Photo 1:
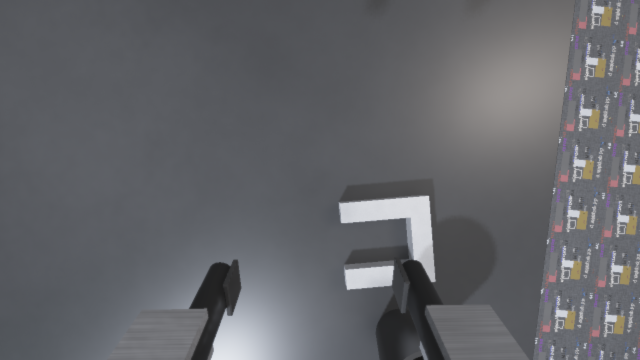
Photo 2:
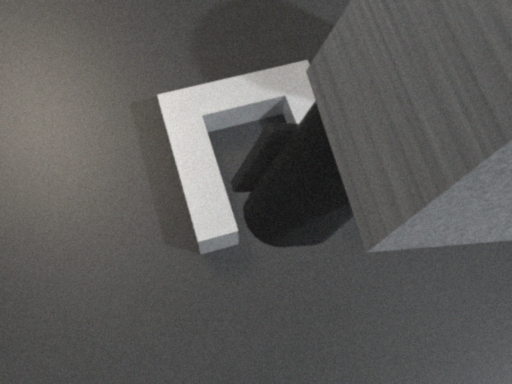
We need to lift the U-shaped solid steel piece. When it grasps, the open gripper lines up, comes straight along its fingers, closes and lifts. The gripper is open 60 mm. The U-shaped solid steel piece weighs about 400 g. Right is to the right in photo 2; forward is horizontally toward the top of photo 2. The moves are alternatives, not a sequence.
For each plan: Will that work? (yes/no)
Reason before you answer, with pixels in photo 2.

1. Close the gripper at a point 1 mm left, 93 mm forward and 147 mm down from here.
Open fingertips: (226, 50) and (252, 150)
Their height above the table: 11 mm
Way in: clear.
The fingers overlap it by 7 mm from their tips.
Width at the pads: 17 mm
Once gripped, the pads press on it head-on.
Weight: about 400 g
Center of mass: (253, 140)
The pads can hold that.
Answer: yes

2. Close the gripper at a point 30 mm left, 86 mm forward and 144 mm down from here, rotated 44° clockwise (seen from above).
Open fingertips: (140, 152) and (213, 63)
Their height above the table: 14 mm
Way in: clear.
The fingers overlap it by 4 mm from their tips.
They meet a corner or a slope.
That's too steep for friction to hold.
Answer: no

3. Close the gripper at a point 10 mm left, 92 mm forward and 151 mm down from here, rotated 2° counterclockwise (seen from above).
Open fingertips: (206, 56) and (235, 155)
Their height above the table: 8 mm
Way in: clear.
The fingers overlap it by 10 mm from their tips.
Width at the pads: 17 mm
Once gripped, the pads press on it head-on.
Weight: about 400 g
Center of mass: (253, 140)
The pads can hold that.
Answer: yes
